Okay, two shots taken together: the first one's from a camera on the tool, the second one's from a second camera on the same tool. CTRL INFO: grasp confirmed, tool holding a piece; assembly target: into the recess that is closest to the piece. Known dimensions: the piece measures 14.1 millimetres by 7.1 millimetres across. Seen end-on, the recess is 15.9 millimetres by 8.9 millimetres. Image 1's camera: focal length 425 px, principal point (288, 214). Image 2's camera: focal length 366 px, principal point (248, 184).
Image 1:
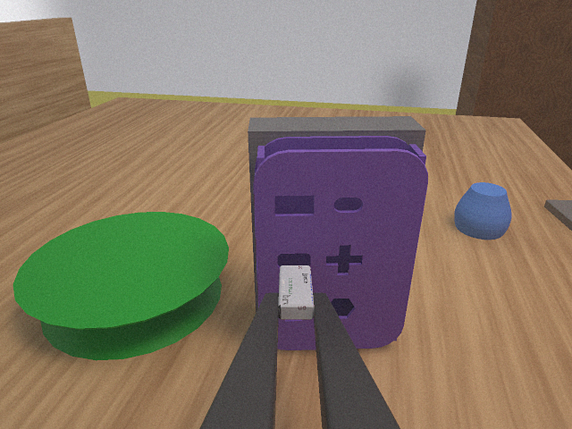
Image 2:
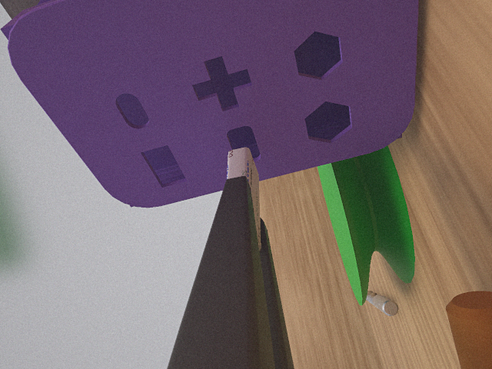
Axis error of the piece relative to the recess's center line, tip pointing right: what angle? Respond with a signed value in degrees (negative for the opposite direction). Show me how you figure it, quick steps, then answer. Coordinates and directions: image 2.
Tip at (243, 163)
10 mm back along its center line: (243, 184)
If it were straight, that would be at (245, 183)
The difference has a component of 2.3 px left
At about 3.22 px/mm, that's 2.3 / 3.22 = 0.7 mm
Its back end leans asin(0.7 / 10) = 4° that way, so its tip points right
Answer: 4
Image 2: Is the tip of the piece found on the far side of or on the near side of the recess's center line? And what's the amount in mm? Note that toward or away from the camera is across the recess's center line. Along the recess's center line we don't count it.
Far side, 0.1 mm
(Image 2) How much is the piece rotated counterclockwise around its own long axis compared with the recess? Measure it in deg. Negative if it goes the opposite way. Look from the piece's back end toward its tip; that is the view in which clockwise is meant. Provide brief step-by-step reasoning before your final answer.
Across its tip, its midline runs from (235, 164) to (252, 161)
Matched to the recess, that would run from (235, 164) to (252, 161)
So it's rolled about 0°
Answer: 0
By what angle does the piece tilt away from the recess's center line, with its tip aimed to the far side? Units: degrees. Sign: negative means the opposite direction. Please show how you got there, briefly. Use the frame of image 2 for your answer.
Tip at (243, 163)
10 mm back along its center line: (243, 184)
If it were straight, that would be at (245, 183)
The difference has a component of 1.2 px to the far side
At about 2.37 px/mm, that's 1.2 / 2.37 = 0.5 mm
Its back end leans asin(0.5 / 10) = 3° that way, so its tip points to the near side
Answer: -3
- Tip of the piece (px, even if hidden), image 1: (295, 271)
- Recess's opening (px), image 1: (294, 261)
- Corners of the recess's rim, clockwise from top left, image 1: (277, 253), (310, 253), (310, 268), (277, 269)
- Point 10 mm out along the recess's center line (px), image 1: (295, 273)
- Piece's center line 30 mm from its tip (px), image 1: (296, 311)
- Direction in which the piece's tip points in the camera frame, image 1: [0.00, -0.40, 0.92]
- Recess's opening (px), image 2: (244, 146)
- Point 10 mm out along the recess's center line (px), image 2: (246, 164)
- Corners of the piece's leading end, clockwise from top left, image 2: (229, 150), (247, 147), (257, 174), (241, 178)
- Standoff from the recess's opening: 9.2 mm
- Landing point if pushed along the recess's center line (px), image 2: (242, 146)
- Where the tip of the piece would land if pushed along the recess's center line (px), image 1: (294, 260)
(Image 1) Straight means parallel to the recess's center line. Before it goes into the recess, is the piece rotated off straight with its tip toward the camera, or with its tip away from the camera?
It's rotated with its tip away from the camera.
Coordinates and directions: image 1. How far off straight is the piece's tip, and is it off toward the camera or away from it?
5°, away from the camera
